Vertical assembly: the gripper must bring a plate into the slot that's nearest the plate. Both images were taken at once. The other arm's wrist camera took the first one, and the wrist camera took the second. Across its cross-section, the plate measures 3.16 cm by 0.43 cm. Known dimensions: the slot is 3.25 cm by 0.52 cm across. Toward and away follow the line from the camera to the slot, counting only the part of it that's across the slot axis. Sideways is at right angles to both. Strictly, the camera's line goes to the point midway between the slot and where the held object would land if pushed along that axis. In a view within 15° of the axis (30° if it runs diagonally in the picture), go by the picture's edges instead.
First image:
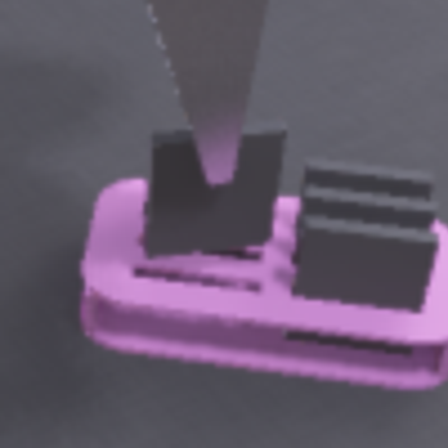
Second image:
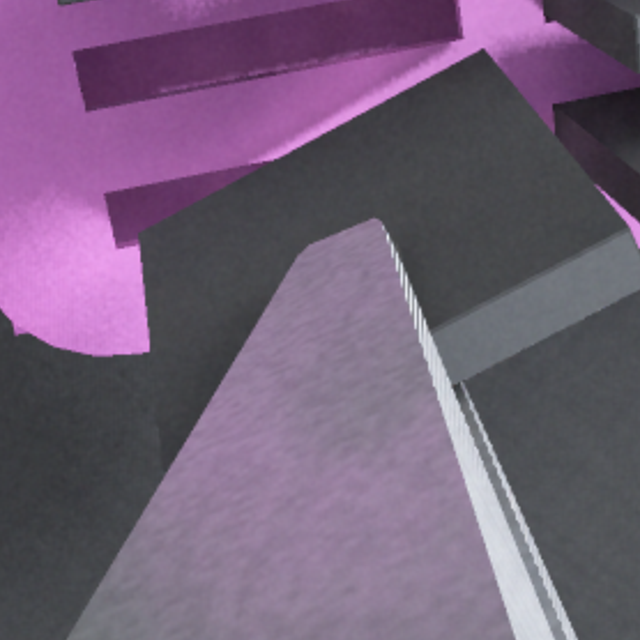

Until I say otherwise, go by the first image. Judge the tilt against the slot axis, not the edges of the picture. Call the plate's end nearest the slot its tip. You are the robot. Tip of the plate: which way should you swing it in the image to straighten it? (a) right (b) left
b
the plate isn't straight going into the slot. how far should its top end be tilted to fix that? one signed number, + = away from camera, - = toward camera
+5°
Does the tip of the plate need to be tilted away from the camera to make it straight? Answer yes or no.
no
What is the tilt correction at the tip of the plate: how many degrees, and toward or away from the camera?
5° toward the camera
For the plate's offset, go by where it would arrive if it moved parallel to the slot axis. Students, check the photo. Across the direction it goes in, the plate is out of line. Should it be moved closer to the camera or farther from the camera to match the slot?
Closer
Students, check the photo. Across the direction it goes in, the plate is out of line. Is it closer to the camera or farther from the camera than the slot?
Farther
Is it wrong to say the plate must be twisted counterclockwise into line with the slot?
Yes
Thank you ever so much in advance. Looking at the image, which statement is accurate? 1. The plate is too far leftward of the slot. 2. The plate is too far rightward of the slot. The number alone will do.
2
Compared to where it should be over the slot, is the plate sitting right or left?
right
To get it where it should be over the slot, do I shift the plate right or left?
left
